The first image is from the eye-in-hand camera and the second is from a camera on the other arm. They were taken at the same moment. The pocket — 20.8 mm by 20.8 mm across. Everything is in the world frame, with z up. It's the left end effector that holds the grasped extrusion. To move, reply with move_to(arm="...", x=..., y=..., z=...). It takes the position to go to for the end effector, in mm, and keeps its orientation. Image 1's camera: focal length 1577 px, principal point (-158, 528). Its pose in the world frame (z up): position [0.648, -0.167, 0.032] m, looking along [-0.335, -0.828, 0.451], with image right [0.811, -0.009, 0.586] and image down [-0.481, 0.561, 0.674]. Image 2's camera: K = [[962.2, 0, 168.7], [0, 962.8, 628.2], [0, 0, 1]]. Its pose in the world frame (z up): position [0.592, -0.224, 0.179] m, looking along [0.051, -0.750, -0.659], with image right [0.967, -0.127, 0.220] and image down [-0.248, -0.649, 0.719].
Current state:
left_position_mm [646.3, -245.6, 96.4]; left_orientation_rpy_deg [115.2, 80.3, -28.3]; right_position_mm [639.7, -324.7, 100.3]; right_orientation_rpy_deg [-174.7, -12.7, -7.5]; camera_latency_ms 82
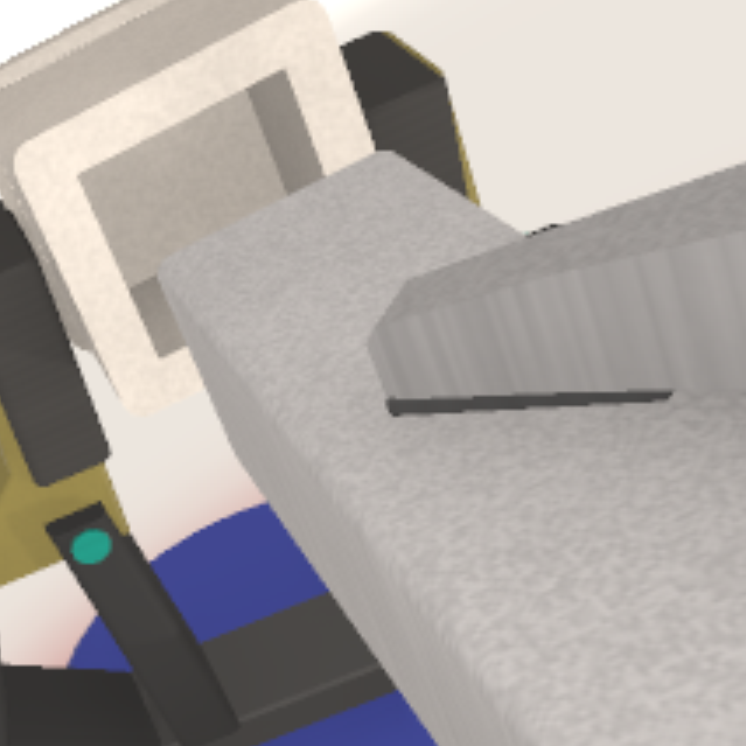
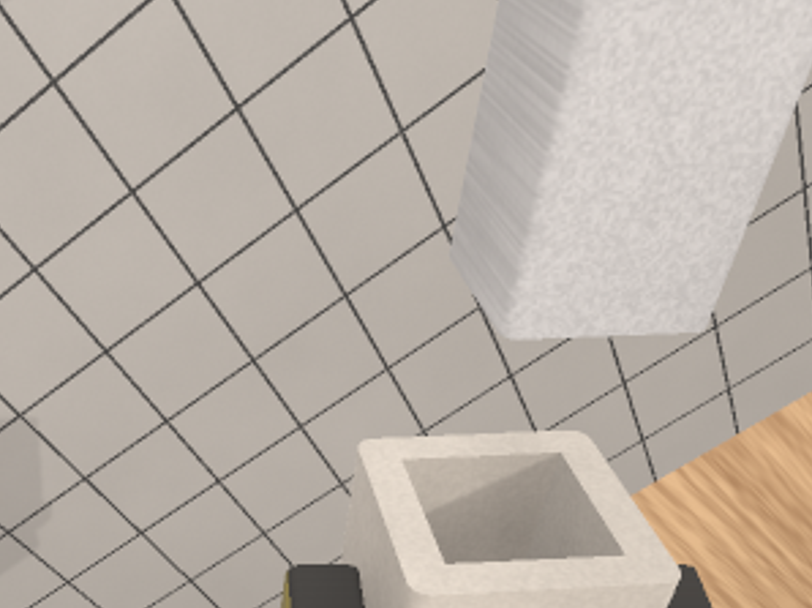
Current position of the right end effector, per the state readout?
[639.7, -324.7, 100.3]
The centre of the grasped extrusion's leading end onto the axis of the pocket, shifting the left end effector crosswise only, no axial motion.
move_to(arm="left", x=646.3, y=-245.6, z=96.4)
